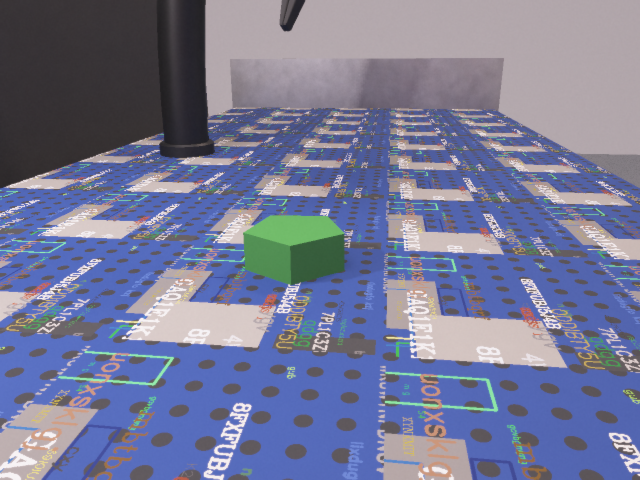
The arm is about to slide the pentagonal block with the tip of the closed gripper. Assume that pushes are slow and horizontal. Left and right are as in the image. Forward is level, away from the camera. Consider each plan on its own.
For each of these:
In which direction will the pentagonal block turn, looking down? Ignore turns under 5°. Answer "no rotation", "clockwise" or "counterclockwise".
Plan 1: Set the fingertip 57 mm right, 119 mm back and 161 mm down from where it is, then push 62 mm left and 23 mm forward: clockwise
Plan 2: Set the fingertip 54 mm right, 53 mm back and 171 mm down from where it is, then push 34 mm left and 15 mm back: no rotation
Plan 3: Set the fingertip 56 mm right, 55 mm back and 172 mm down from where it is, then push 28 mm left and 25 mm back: clockwise
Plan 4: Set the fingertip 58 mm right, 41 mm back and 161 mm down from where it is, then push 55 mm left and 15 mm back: counterclockwise
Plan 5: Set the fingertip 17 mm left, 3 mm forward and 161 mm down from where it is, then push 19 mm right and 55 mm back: no rotation
